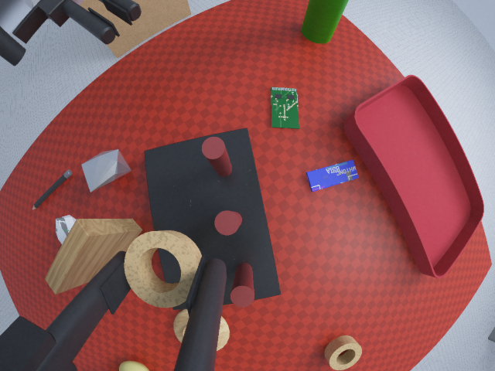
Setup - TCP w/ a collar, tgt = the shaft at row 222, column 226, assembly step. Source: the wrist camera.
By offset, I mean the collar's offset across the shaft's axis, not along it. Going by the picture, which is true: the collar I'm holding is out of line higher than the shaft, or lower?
lower
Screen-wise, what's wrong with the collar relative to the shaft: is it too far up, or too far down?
It's too far down on the screen.
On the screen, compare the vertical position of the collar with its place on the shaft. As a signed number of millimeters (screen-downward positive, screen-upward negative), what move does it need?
-25 mm
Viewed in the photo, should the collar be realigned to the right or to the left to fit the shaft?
Right
